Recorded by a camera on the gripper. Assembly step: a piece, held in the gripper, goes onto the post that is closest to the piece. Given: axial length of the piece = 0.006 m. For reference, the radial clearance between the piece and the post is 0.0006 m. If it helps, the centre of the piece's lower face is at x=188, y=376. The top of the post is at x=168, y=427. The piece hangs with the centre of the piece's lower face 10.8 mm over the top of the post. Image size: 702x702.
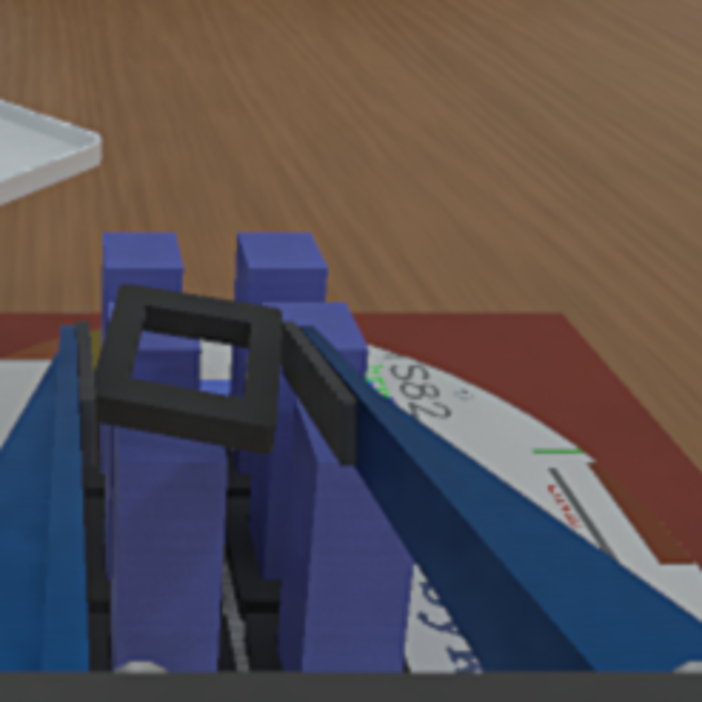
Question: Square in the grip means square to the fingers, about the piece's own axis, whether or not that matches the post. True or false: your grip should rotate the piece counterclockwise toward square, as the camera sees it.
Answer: True
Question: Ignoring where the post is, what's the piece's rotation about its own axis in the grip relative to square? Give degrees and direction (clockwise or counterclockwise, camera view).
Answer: 13° clockwise
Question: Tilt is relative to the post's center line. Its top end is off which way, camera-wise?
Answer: Toward the camera.
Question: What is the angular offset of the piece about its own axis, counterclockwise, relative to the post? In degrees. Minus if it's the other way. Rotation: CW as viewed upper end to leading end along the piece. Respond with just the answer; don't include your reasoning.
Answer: -13
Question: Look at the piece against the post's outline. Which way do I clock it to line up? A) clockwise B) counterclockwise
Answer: B
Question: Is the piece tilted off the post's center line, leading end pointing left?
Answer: yes
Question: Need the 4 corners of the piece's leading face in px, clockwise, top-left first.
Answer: x=119, y=308, x=279, y=335, x=272, y=457, x=86, y=422
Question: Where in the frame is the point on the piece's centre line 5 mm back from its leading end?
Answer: x=190, y=353
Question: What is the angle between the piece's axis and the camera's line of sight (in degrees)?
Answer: 49°
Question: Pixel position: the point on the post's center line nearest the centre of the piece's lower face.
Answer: x=170, y=375
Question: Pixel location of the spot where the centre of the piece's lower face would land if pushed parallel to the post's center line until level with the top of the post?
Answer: x=186, y=428
